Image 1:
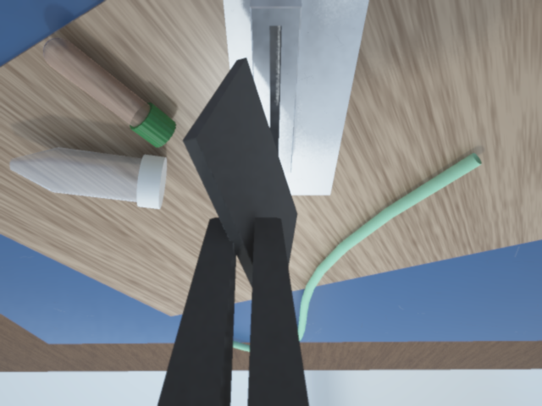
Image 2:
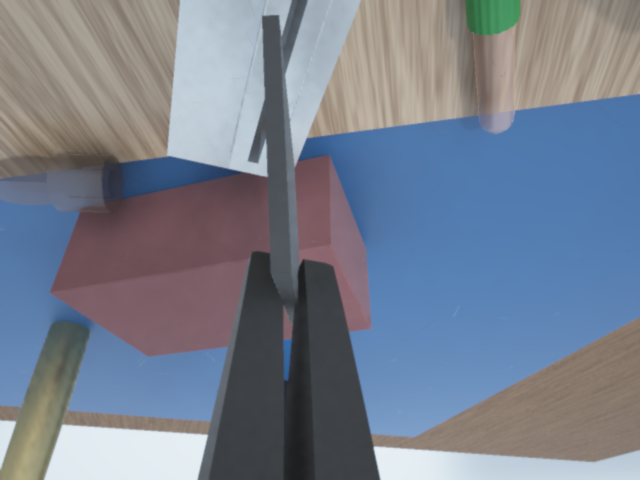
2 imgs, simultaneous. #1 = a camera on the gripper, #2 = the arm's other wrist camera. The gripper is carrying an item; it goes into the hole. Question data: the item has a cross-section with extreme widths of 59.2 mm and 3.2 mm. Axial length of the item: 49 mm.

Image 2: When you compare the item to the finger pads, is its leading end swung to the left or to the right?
left

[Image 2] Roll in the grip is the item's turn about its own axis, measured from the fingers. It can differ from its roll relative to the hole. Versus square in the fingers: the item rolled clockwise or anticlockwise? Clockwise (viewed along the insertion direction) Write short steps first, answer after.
Across its leading end, its midline runs from [275, 106] to [288, 105]
Square in the fingers, that would run from [275, 105] to [288, 107]
So it's rolled about 17° anticlockwise
So: anticlockwise

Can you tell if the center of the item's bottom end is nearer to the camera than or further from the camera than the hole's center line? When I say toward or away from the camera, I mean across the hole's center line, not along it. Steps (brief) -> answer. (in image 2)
Image 2: leading end at [281, 106], hole at [274, 86]
Image 1: leading end at [270, 145], hole at [274, 107]
Let g be the gap along the axis, d the offset away from image 2's camera, and s the offset to the right in image 2
s ≈ 2.2 mm
In image 2 it looks 4.4 mm out along the axis: 0.6 g + 0.8 d - 0.01 s = 4.4
In image 1 it looks 12.3 mm out along the axis: 0.66 g - 0.74 d + 0.12 s = 12.3
Solving: g = 13.3 mm, d = -4.4 mm
So: nearer

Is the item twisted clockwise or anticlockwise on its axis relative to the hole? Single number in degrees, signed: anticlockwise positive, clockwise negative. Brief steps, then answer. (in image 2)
Across its leading end, its midline runs from [275, 106] to [288, 105]
Matched to the hole, that would run from [275, 105] to [288, 107]
So it's rolled about 18° anticlockwise
So: 18

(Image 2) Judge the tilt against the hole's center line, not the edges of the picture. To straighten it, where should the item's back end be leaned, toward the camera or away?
It should be leaned toward the camera.

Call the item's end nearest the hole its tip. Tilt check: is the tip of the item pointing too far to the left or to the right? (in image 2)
left

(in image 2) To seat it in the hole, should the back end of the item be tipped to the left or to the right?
left
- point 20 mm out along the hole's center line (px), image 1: [275, 150]
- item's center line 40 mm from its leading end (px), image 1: [246, 223]
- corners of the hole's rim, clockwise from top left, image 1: [269, 25], [281, 25], [278, 164], [269, 164]
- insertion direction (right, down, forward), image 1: [0.00, -0.81, 0.58]
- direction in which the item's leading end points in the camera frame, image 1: [0.16, -0.61, 0.78]
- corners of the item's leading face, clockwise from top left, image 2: [261, 14], [279, 13], [294, 161], [283, 162]
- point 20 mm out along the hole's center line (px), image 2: [270, 138]
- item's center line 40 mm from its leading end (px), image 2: [289, 266]
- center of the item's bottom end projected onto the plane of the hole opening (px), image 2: [284, 72]
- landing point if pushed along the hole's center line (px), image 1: [270, 118]

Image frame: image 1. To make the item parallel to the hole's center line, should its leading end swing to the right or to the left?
left

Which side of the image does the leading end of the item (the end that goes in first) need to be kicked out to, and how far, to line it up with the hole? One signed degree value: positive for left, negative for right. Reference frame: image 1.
9°
